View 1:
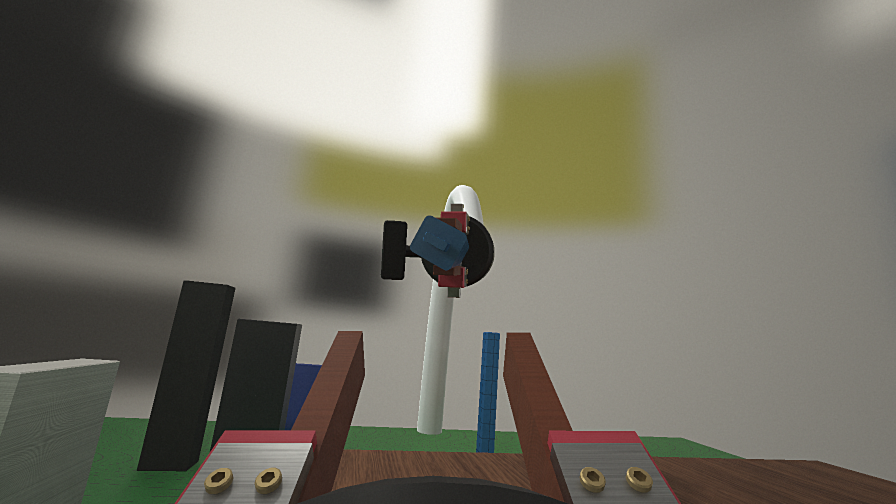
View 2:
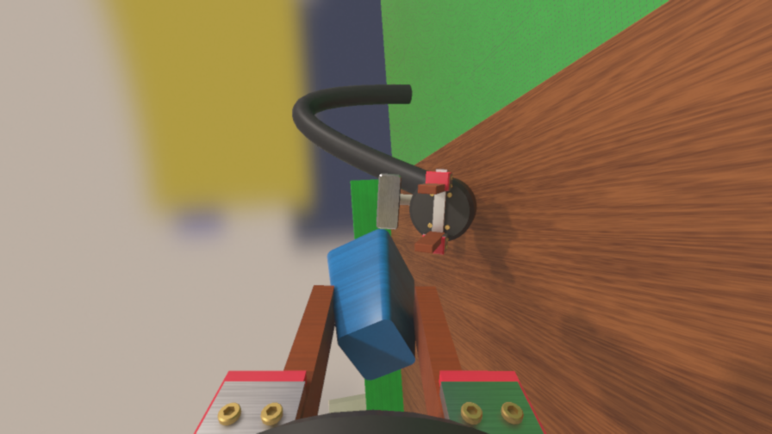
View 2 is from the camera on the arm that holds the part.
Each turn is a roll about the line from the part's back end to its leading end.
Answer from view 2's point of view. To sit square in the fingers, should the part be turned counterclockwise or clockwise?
Clockwise
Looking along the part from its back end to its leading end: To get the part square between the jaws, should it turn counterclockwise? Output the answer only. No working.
No
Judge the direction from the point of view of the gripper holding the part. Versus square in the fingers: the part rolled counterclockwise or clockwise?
Counterclockwise
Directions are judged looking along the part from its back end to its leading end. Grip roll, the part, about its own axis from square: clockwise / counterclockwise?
Counterclockwise
